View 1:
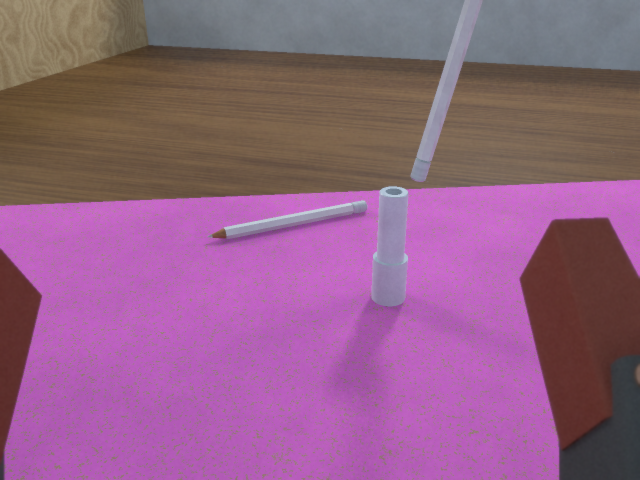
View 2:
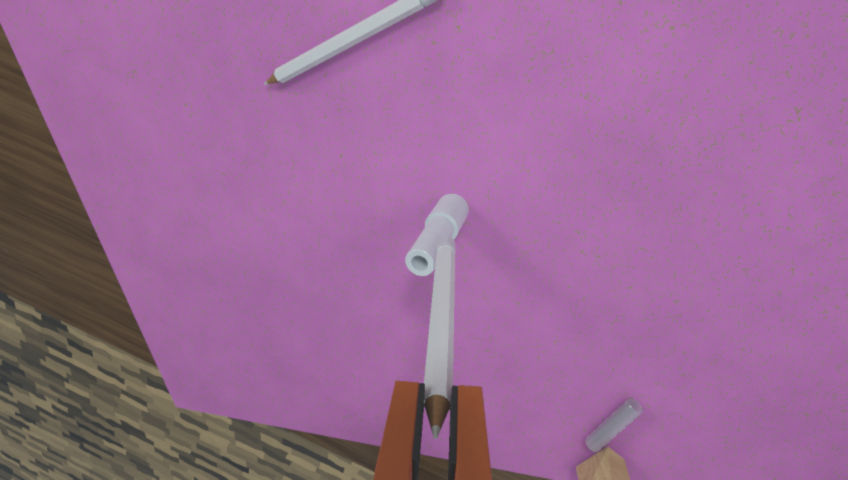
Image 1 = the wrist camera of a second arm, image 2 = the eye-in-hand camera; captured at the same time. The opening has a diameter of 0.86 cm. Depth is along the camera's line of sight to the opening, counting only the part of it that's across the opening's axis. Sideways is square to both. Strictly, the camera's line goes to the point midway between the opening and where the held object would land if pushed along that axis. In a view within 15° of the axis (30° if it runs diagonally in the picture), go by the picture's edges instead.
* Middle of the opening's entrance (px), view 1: (394, 191)
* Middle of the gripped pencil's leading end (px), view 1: (417, 179)
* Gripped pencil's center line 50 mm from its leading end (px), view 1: (446, 85)
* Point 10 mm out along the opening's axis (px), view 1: (395, 173)
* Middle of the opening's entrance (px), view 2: (419, 263)
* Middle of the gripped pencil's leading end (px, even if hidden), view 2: (446, 243)
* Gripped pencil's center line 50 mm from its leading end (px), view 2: (443, 299)
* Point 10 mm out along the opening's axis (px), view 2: (412, 274)
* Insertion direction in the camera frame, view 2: [0.30, -0.47, 0.83]
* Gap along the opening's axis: 0.9 mm
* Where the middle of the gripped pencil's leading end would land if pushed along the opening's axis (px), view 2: (447, 242)
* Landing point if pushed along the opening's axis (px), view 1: (417, 181)
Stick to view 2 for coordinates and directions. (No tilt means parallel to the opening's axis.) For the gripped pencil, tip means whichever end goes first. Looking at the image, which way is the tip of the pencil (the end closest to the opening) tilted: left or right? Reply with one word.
left
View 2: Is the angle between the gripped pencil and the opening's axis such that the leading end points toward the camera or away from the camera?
Away
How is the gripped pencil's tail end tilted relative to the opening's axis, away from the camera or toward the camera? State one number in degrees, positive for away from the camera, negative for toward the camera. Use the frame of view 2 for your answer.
-11
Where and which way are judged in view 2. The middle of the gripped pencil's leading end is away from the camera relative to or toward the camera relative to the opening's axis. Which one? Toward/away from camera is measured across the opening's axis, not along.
Toward
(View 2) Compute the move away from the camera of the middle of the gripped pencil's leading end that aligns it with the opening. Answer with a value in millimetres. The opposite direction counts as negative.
18.2
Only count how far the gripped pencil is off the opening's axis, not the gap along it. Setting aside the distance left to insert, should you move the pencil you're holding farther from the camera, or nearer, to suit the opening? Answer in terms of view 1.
Nearer
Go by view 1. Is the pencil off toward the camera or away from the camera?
away from the camera
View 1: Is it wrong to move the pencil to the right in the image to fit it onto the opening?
Yes
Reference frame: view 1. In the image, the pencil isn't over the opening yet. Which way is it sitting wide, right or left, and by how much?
Right, 11.5 mm
